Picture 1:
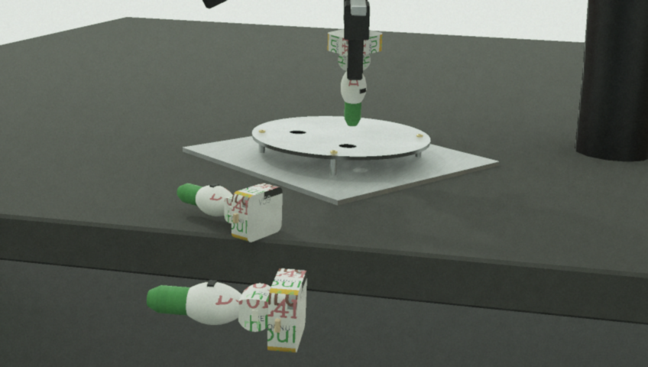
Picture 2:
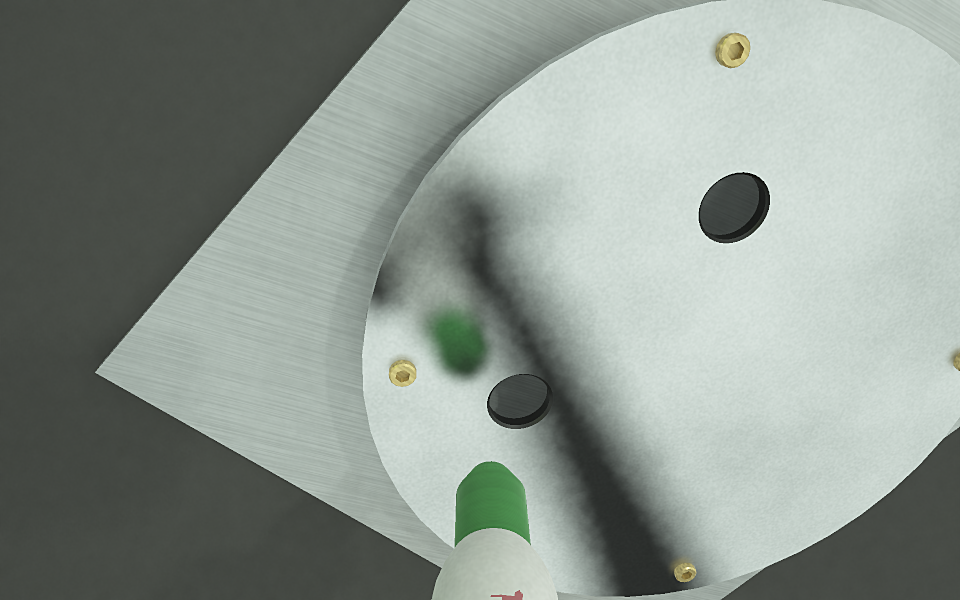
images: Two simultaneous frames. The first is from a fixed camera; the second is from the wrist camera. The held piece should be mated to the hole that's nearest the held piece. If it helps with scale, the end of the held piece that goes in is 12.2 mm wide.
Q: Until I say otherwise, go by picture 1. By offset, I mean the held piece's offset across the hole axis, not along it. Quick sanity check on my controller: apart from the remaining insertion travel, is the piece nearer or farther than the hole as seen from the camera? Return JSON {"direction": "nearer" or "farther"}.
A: {"direction": "nearer"}

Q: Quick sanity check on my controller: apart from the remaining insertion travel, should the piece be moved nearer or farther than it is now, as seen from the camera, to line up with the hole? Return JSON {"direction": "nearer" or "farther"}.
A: {"direction": "farther"}

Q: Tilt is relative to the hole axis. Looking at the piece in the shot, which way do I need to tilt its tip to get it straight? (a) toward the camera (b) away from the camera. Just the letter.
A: a

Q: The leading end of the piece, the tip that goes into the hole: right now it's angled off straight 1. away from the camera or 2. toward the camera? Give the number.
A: 1

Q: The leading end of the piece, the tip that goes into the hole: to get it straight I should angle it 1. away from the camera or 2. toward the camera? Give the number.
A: 2

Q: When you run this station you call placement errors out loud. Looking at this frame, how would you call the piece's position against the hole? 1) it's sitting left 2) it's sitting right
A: 2
